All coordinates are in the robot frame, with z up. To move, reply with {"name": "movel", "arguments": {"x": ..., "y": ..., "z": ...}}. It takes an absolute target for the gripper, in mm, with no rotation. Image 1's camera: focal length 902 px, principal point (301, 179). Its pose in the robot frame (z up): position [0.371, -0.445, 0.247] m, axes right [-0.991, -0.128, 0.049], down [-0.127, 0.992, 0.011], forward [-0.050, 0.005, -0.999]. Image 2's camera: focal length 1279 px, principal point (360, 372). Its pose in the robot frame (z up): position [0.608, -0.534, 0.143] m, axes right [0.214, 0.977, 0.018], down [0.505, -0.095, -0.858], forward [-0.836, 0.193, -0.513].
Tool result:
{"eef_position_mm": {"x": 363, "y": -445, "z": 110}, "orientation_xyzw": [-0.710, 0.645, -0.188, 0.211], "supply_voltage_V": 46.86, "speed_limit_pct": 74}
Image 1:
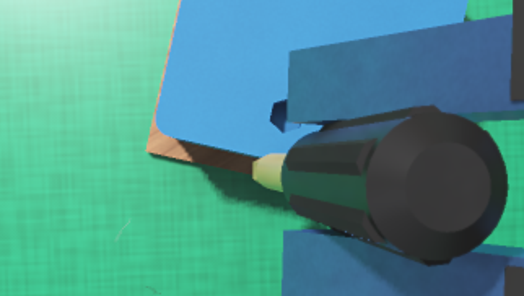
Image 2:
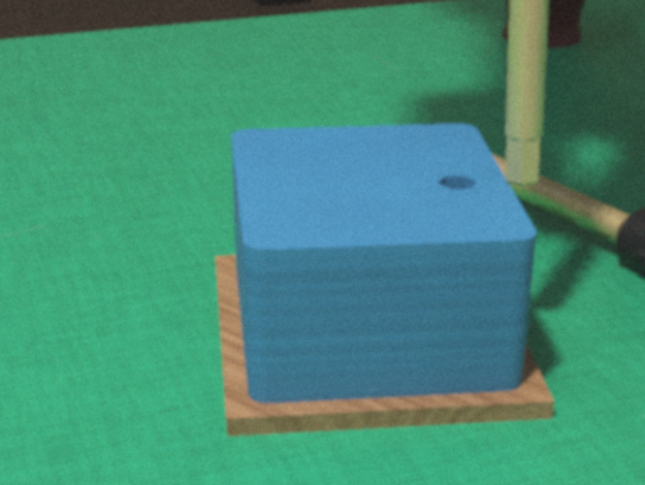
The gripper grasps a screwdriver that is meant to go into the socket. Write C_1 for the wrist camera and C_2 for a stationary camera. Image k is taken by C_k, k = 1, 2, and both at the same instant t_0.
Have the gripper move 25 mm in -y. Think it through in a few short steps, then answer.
Now at {"x": 363, "y": -445, "z": 110}
Move by {"x": 0, "y": -25, "z": 0}
x: 363 + 0 = 363
y: -445 - 25 = -470
z: 110 + 0 = 110
Answer: {"name": "movel", "arguments": {"x": 363, "y": -470, "z": 110}}

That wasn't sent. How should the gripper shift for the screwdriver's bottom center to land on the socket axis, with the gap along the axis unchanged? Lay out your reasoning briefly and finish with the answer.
Now at {"x": 363, "y": -445, "z": 110}
Move by {"x": -3, "y": -13, "z": 0}
x: 363 - 3 = 360
y: -445 - 13 = -458
z: 110 + 0 = 110
Answer: {"name": "movel", "arguments": {"x": 360, "y": -458, "z": 110}}
